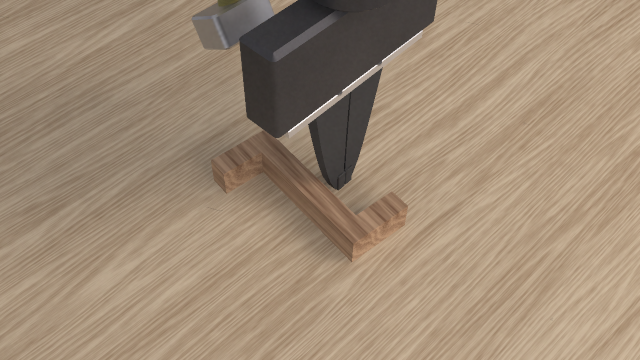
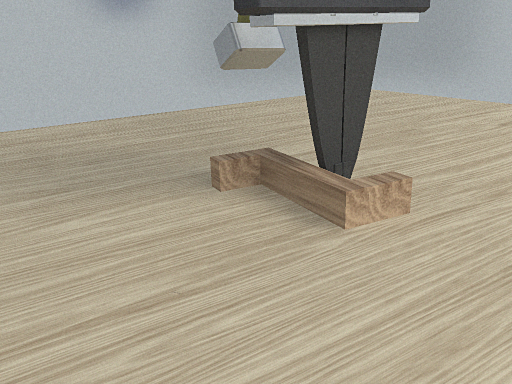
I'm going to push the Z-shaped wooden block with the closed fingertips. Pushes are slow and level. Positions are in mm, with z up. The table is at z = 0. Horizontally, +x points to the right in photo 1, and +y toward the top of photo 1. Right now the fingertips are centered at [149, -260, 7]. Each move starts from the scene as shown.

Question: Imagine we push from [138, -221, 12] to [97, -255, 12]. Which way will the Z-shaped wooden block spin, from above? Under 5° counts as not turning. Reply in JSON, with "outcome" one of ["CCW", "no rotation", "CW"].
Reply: {"outcome": "CCW"}

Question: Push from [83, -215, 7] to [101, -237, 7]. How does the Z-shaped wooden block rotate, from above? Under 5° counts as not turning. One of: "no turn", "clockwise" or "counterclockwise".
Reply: no turn

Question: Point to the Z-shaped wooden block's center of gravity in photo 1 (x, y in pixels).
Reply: [307, 192]

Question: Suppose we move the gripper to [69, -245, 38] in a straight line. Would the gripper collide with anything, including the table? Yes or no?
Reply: Yes

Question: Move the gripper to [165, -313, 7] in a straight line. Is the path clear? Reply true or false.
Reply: false

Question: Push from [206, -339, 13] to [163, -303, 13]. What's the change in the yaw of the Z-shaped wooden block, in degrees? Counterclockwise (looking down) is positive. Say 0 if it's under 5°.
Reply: 0

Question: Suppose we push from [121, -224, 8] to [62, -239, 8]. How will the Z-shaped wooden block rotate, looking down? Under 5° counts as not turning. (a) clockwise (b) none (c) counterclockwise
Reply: c

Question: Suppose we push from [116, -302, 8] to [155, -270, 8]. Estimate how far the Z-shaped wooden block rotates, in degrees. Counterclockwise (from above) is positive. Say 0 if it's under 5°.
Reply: 35

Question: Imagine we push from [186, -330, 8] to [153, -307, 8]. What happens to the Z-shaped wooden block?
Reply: It slides along with almost no turn.

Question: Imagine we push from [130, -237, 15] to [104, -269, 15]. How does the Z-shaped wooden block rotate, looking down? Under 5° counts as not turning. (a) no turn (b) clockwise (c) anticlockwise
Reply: c

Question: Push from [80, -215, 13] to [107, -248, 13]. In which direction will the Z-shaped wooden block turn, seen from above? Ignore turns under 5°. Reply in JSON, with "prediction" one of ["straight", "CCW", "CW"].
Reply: {"prediction": "straight"}

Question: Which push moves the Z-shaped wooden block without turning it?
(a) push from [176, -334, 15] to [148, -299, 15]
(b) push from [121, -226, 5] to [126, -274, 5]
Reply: (a)

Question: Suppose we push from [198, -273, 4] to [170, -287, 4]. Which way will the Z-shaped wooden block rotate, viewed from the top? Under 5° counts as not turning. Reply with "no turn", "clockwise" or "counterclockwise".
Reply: clockwise

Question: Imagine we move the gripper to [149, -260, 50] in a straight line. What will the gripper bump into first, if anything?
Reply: Nothing
